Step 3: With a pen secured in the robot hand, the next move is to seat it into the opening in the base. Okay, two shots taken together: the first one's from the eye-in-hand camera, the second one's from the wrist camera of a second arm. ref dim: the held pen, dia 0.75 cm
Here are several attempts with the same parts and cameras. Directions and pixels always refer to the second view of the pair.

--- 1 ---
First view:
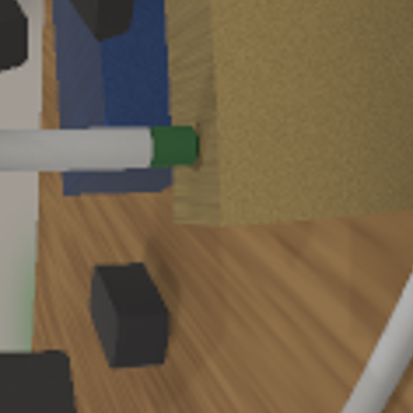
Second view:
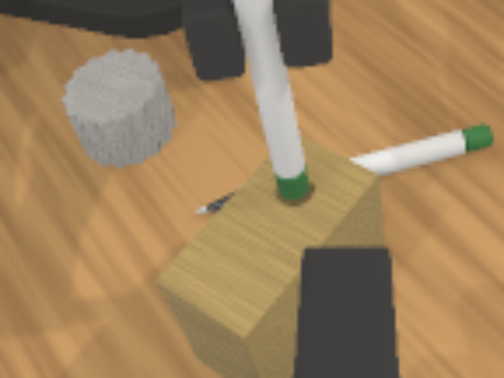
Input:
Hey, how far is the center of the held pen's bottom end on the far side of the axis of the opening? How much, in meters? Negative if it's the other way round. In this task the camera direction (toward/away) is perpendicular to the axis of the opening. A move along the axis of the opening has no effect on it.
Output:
0.0000

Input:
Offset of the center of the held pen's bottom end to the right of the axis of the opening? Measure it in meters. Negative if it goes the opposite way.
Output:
0.0000

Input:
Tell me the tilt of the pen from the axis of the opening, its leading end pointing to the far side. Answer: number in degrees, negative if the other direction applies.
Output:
0

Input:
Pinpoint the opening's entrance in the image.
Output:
[294, 190]

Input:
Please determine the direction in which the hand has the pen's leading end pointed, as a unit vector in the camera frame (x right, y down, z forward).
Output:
[0.08, 0.61, 0.79]

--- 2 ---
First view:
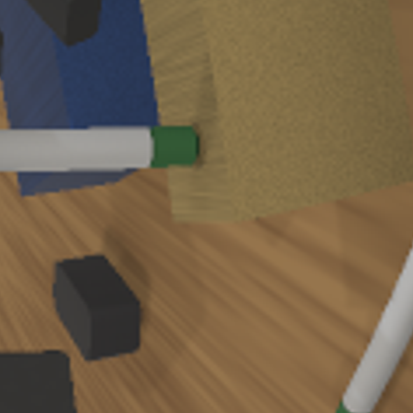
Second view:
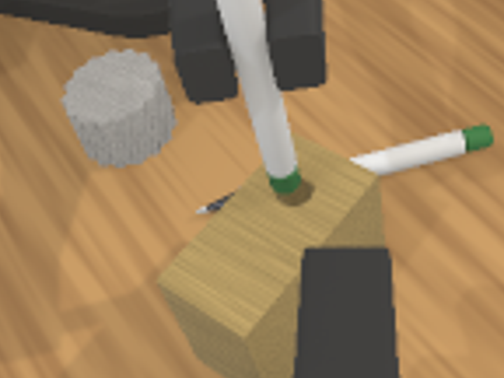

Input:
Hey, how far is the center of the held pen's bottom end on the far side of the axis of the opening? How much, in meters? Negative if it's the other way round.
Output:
0.0019

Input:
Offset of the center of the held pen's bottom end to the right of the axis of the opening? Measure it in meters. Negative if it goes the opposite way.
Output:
-0.0016

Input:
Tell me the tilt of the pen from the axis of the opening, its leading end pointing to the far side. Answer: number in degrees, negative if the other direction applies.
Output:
9

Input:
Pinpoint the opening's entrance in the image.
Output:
[294, 190]

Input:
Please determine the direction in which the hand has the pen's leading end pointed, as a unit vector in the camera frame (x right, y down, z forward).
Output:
[0.06, 0.48, 0.88]

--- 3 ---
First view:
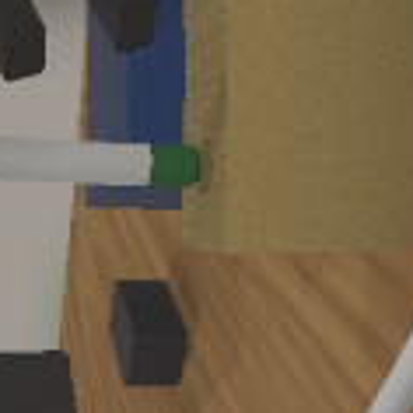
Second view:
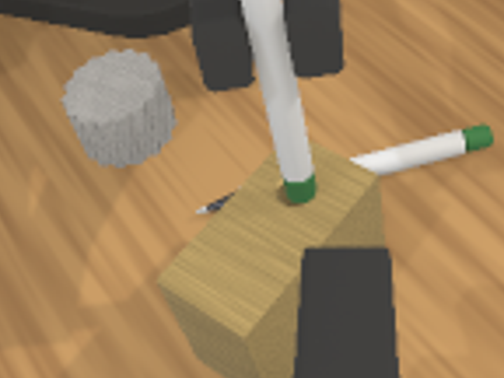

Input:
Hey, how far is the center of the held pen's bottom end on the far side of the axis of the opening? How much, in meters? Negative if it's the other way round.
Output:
-0.0020

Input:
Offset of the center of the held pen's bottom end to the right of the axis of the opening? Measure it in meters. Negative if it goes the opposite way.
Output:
0.0016

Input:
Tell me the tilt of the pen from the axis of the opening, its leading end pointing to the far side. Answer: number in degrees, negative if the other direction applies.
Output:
1

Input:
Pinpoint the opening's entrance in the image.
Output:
[294, 190]

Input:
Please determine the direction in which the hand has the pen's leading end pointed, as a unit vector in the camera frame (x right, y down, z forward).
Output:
[0.08, 0.59, 0.80]

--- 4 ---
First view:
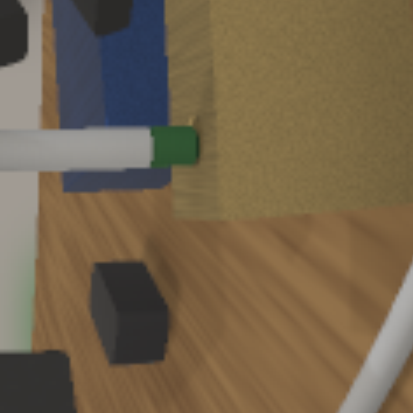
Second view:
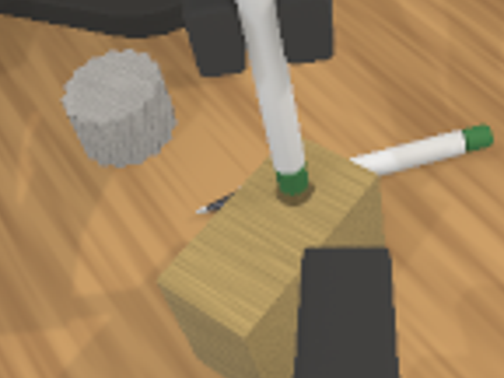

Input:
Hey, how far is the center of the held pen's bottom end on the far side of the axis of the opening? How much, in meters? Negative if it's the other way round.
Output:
0.0014

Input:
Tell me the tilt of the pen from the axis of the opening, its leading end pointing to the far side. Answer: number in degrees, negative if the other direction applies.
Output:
0

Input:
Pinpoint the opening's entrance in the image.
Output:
[294, 190]

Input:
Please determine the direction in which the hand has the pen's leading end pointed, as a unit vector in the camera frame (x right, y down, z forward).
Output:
[0.08, 0.60, 0.79]

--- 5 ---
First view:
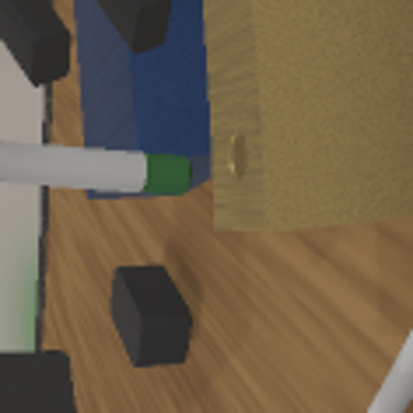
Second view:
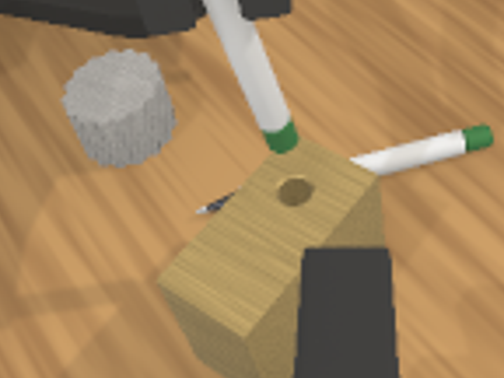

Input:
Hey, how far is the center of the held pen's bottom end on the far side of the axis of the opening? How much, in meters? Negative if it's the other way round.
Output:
0.0049

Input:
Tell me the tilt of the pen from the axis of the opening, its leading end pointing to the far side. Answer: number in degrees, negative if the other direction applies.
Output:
2

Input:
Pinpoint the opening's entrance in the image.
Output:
[294, 190]

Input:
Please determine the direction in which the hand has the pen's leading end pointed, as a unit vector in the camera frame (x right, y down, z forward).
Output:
[0.20, 0.56, 0.81]

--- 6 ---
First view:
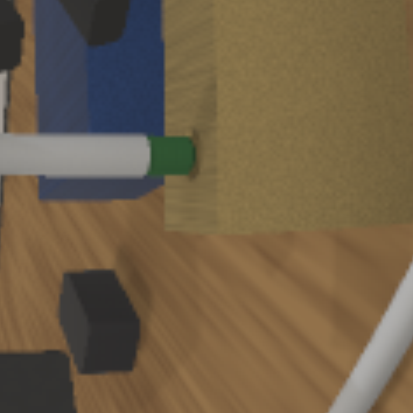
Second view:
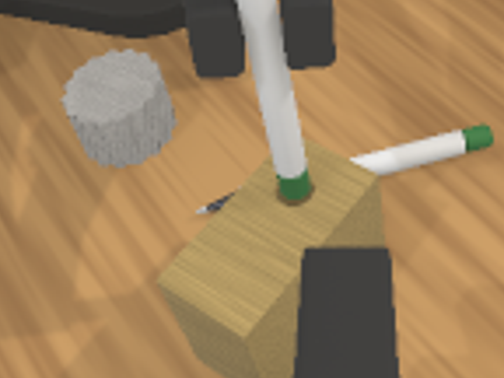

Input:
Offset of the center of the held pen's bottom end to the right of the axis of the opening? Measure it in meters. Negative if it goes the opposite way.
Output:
0.0003

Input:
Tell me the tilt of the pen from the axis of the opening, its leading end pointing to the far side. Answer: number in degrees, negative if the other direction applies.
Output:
0

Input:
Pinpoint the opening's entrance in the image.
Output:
[294, 190]

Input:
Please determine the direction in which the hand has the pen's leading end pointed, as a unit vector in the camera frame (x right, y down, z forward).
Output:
[0.08, 0.60, 0.79]
